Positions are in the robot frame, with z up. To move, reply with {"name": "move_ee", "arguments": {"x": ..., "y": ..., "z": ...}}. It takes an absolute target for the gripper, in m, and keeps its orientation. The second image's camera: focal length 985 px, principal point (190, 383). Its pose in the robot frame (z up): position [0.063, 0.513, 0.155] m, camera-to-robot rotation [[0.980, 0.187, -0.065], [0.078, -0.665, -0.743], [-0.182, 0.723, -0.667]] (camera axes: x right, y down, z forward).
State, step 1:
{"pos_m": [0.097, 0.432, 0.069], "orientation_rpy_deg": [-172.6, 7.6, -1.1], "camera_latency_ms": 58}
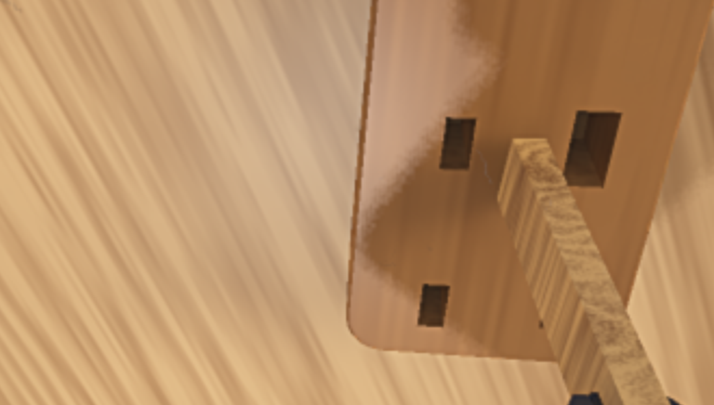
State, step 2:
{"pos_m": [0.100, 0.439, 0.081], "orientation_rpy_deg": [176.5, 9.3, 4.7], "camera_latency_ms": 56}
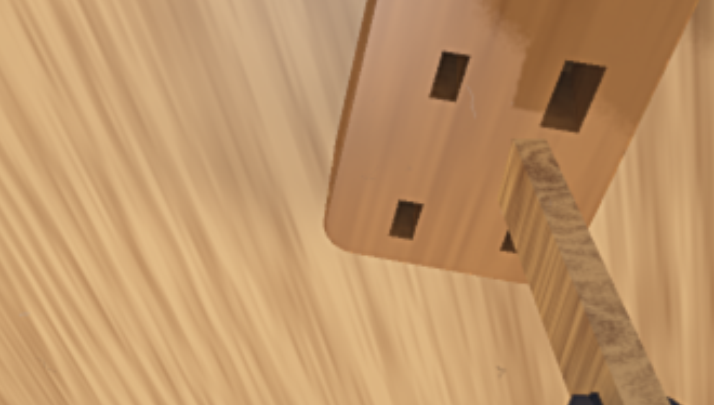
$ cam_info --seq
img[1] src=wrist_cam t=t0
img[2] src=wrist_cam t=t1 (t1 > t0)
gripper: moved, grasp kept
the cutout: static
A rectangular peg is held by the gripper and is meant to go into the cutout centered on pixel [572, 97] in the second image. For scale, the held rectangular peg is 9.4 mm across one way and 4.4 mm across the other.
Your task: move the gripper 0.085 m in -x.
{"name": "move_ee", "arguments": {"x": 0.015, "y": 0.439, "z": 0.081}}

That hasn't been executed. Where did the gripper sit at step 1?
[0.097, 0.432, 0.069]

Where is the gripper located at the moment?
[0.100, 0.439, 0.081]

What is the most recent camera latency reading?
56 ms

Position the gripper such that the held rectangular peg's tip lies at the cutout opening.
{"name": "move_ee", "arguments": {"x": 0.107, "y": 0.443, "z": 0.067}}
